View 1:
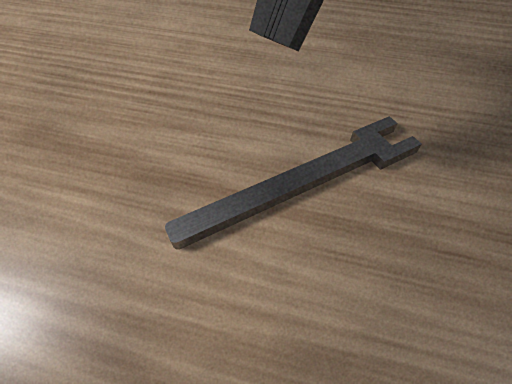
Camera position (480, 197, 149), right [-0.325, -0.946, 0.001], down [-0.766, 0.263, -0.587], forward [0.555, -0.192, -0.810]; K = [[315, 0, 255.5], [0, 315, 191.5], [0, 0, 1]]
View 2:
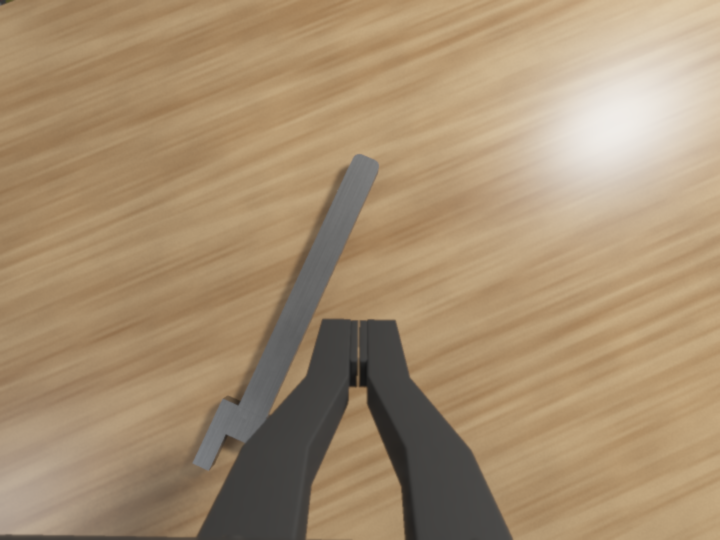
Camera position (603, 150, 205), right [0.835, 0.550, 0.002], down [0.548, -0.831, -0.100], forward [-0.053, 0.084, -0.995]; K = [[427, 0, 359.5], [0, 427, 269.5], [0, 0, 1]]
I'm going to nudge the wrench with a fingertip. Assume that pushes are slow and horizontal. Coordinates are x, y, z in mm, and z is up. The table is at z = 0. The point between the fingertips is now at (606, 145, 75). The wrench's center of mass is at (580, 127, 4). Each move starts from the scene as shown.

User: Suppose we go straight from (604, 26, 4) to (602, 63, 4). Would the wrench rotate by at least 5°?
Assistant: No.

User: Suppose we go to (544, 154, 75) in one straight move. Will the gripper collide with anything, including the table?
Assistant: No.

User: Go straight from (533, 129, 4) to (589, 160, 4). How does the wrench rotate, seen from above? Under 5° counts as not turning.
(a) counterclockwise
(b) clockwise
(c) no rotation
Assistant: b

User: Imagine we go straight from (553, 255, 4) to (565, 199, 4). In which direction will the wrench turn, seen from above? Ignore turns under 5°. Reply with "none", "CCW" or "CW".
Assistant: none

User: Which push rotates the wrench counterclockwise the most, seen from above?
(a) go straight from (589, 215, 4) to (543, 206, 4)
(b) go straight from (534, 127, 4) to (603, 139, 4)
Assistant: (a)

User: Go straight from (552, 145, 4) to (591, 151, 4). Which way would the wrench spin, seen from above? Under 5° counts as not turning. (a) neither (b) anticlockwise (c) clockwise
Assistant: c

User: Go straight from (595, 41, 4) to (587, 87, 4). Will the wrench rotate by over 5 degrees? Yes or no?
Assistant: No
